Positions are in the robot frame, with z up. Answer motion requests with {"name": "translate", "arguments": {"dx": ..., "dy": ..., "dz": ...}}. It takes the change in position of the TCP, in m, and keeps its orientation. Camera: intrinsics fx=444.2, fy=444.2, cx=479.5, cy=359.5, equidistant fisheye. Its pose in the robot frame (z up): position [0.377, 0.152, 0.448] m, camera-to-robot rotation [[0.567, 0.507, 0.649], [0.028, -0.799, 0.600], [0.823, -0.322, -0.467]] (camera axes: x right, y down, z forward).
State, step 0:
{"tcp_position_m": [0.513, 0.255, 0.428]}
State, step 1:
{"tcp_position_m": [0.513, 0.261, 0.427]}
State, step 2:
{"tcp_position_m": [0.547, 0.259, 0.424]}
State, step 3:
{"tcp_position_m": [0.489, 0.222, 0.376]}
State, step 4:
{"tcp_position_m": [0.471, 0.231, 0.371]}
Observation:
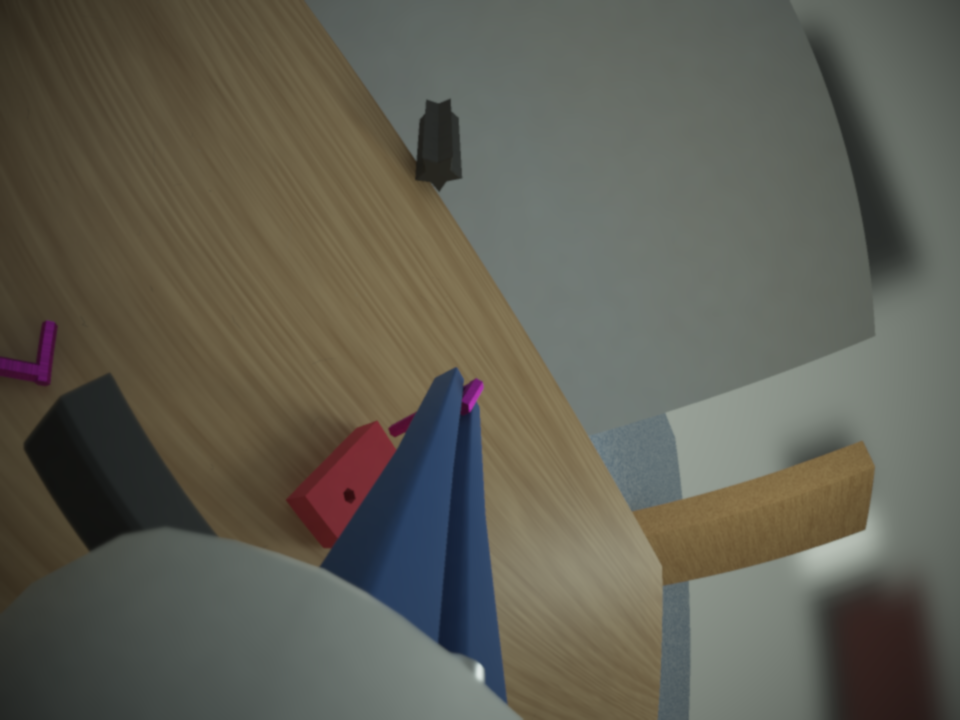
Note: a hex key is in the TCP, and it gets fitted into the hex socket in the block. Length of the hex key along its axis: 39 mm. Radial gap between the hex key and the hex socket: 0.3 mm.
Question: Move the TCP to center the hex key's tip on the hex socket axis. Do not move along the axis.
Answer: {"name": "translate", "arguments": {"dx": -0.010, "dy": -0.027, "dz": 0.000}}
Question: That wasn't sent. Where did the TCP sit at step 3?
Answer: [0.489, 0.222, 0.376]
